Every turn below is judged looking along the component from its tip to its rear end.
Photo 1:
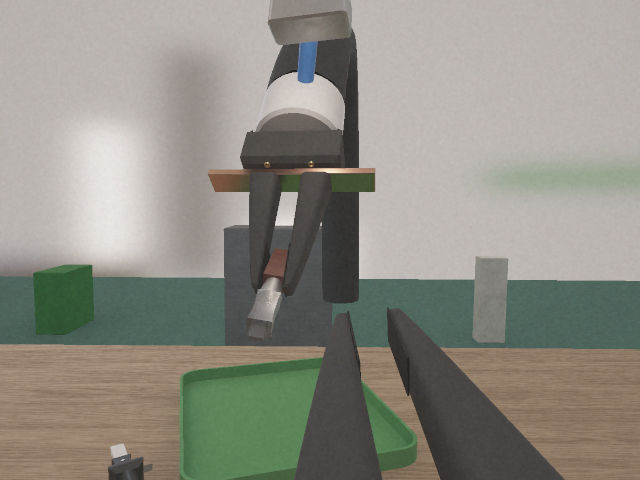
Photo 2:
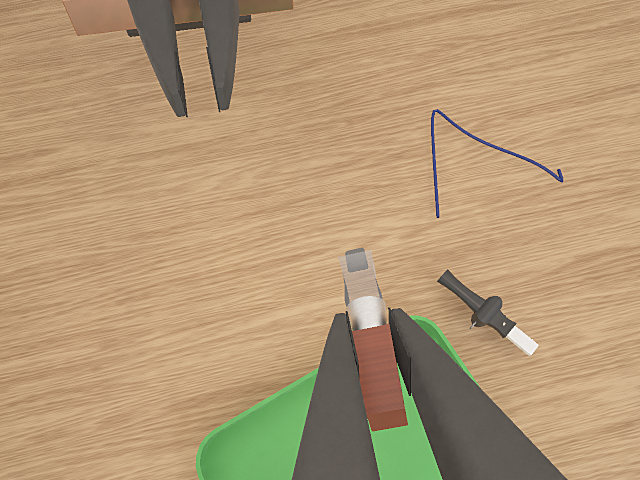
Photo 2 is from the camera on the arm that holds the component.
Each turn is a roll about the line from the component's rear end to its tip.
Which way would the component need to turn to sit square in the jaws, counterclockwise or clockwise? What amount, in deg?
10° counterclockwise
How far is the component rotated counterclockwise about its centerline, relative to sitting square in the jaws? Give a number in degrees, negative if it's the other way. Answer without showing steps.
-10
